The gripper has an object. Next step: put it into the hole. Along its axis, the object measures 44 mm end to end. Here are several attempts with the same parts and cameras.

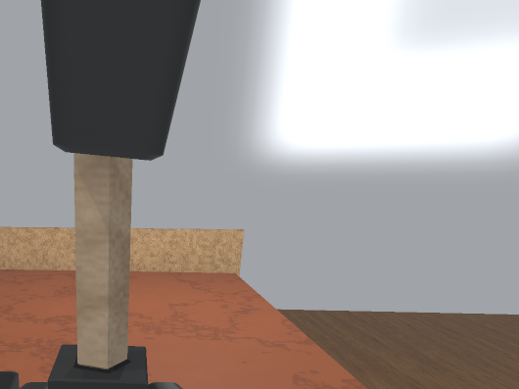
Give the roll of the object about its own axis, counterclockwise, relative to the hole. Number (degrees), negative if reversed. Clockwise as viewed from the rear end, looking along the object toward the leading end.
0

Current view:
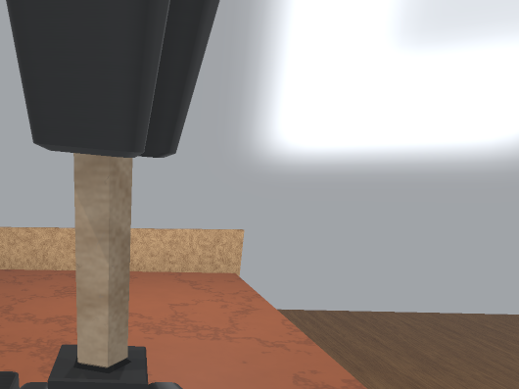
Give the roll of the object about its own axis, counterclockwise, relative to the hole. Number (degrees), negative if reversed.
0
